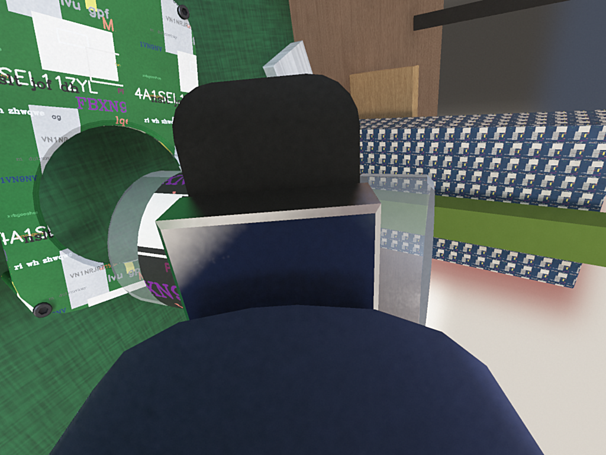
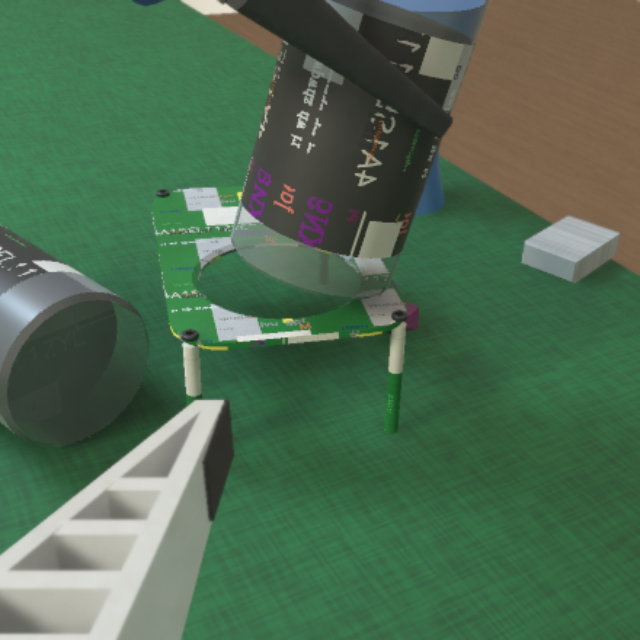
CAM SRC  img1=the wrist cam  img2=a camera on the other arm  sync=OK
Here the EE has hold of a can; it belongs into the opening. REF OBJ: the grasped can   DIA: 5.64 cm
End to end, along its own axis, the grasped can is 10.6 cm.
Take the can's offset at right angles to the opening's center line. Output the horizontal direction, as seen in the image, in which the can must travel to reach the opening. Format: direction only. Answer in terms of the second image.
left

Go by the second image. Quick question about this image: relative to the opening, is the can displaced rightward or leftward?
It's displaced rightward.

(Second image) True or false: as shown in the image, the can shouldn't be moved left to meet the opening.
False

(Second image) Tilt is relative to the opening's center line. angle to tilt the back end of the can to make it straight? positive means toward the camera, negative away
+5°

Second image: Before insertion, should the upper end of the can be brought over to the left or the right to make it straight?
left

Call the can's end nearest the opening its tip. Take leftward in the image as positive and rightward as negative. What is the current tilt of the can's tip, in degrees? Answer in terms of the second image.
15°

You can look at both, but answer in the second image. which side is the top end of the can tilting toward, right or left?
right

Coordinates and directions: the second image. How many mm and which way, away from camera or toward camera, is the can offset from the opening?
14.9 mm toward the camera.

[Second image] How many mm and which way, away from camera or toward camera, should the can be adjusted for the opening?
14.9 mm away from the camera.

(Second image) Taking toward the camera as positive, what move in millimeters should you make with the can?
-14.9 mm
